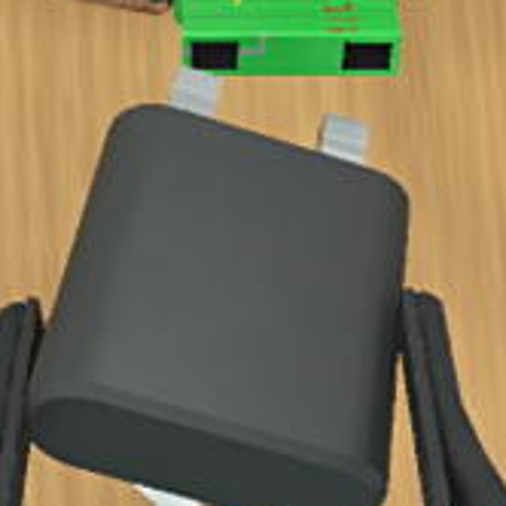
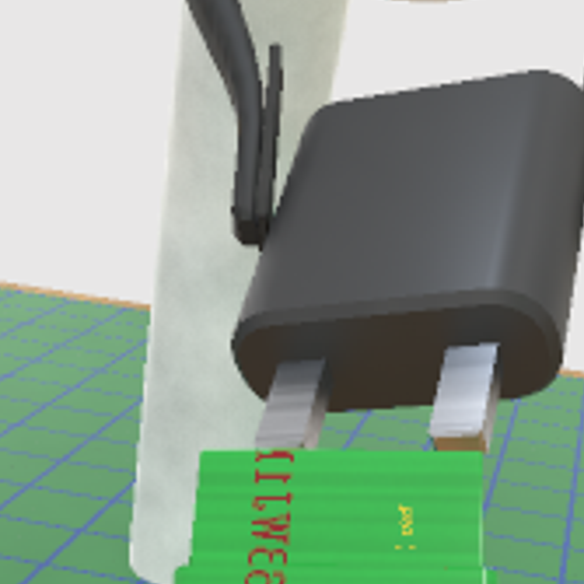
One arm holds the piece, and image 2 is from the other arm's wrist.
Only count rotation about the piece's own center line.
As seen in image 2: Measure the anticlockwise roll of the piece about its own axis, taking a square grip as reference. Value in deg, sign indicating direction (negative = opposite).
17
